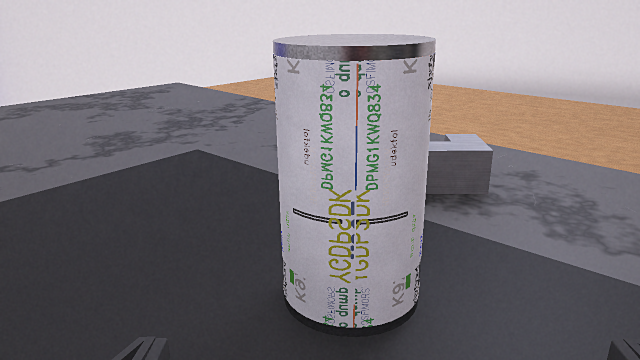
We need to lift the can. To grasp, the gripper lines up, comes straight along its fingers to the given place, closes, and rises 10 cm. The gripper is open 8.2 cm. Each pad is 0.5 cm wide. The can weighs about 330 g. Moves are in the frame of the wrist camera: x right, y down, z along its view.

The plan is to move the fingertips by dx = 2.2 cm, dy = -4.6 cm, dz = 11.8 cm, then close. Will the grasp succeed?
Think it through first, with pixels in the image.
Open fingertips: (304, 146) and (494, 145)
Their height above the table: 7.7 cm
Way in: a finger hits the can at (299, 157).
Answer: No

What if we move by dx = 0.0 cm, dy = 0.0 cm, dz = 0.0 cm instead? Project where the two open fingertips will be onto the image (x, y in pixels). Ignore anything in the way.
(169, 345) and (607, 348)
